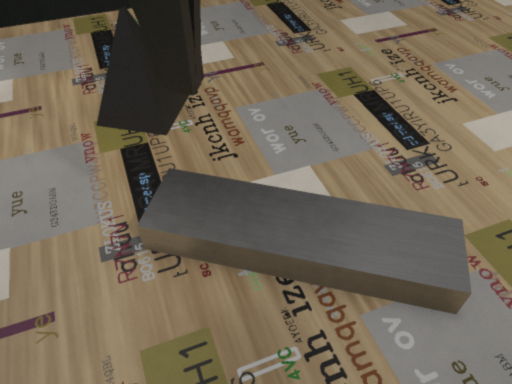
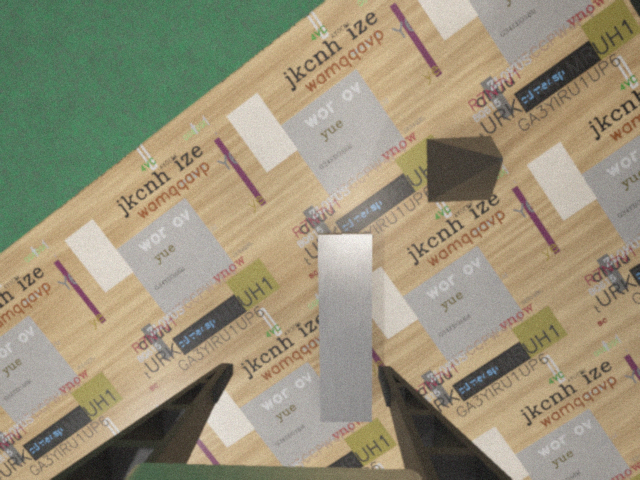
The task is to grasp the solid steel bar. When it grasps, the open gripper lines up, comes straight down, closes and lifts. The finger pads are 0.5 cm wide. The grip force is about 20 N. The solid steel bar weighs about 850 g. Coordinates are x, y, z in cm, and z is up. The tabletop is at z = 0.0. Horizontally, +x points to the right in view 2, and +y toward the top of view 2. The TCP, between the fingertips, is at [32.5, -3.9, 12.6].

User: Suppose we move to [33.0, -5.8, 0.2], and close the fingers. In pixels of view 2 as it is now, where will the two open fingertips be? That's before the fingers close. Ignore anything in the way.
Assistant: [279, 321] and [363, 323]

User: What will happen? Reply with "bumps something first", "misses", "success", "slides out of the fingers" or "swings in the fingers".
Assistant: bumps something first

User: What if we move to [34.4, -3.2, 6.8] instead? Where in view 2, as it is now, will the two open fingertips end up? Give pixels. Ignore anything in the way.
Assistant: [286, 316] and [395, 318]

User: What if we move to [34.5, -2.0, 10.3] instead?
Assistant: [281, 315] and [410, 317]

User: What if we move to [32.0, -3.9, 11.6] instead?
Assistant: [227, 359] and [364, 361]

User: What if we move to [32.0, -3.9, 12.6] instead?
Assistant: [223, 369] and [367, 372]

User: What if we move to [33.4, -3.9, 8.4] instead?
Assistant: [267, 335] and [384, 337]

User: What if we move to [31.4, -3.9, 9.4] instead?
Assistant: [227, 342] and [349, 344]

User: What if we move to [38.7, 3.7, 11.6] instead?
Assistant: [363, 208] and [508, 209]

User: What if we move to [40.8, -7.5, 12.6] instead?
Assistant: [407, 443] and [551, 446]
